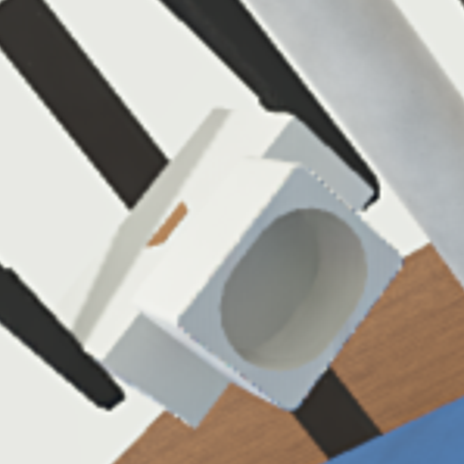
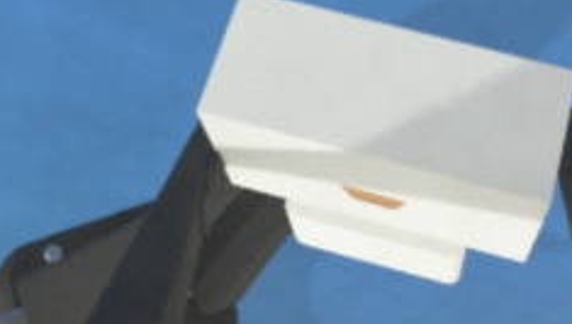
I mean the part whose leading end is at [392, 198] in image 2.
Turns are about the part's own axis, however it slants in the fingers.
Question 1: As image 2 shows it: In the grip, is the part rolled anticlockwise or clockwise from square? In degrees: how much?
clockwise, 15.0°
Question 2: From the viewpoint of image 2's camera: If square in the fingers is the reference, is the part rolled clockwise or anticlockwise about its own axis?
clockwise
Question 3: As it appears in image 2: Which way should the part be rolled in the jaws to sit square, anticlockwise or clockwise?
anticlockwise
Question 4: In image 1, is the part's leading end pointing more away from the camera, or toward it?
toward
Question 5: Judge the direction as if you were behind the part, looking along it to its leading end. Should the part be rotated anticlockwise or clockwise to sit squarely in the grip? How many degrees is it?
anticlockwise, 15.0°
